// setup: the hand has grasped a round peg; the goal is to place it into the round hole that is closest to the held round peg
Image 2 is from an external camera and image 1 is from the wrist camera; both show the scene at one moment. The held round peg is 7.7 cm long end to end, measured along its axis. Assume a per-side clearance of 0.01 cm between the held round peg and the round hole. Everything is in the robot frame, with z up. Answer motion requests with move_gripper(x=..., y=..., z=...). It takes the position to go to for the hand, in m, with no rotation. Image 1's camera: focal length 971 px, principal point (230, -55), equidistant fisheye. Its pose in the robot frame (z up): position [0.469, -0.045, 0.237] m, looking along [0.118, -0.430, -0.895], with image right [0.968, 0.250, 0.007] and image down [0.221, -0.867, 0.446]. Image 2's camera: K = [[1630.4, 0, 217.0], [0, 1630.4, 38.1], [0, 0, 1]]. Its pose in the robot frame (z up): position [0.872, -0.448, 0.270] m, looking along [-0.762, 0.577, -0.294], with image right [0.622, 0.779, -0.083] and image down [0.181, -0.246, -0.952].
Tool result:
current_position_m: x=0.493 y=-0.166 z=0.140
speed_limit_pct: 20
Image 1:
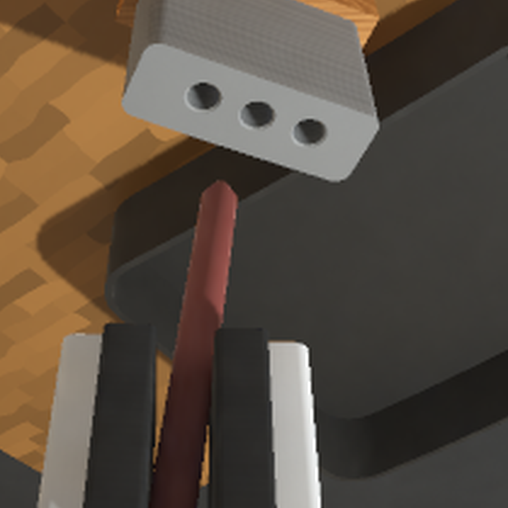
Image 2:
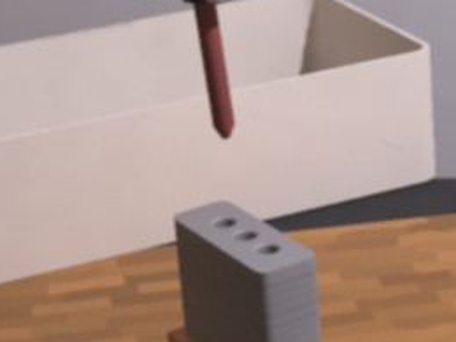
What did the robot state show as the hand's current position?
x=0.493 y=-0.166 z=0.140

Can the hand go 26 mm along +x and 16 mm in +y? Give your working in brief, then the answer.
Now at x=0.493 y=-0.166 z=0.140
Move by x=0.026 y=0.016 z=0.000
x: 0.493 + 0.026 = 0.519
y: -0.166 + 0.016 = -0.150
z: 0.140 + 0.000 = 0.140
Final answer: move_gripper(x=0.519, y=-0.150, z=0.140)

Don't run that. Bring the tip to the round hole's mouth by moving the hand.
move_gripper(x=0.489, y=-0.167, z=0.111)
